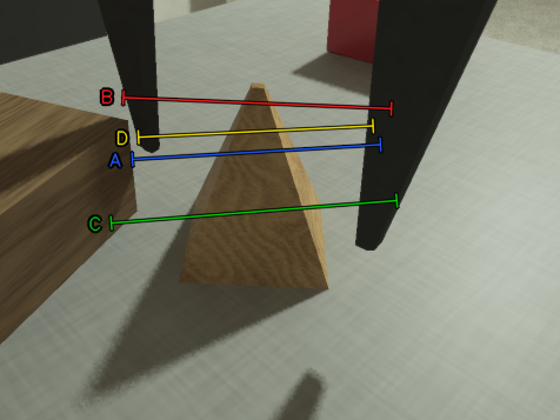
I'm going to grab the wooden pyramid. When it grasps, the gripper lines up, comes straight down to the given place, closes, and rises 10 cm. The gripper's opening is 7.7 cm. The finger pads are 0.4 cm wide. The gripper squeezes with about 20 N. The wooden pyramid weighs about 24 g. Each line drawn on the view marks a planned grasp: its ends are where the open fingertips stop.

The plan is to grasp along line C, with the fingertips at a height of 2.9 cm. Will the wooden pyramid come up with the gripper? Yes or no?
No
